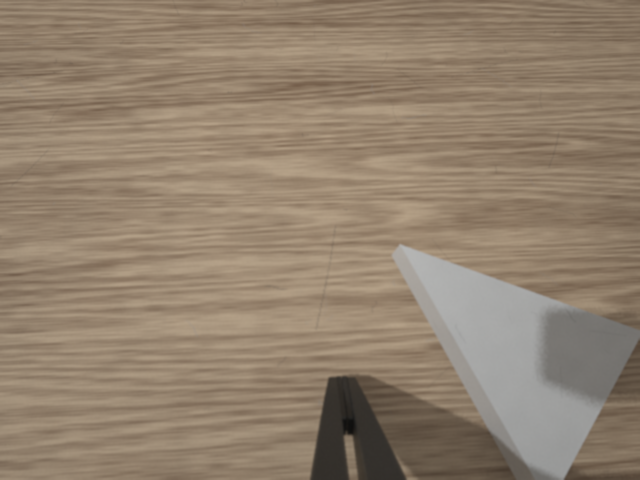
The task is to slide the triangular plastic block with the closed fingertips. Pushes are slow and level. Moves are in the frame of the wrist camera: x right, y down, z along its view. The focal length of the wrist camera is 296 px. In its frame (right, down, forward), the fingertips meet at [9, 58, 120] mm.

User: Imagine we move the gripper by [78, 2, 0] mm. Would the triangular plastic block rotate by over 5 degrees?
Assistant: Yes.

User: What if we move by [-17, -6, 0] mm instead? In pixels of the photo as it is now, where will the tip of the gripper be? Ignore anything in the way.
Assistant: [300, 367]

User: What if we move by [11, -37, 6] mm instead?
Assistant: [367, 290]
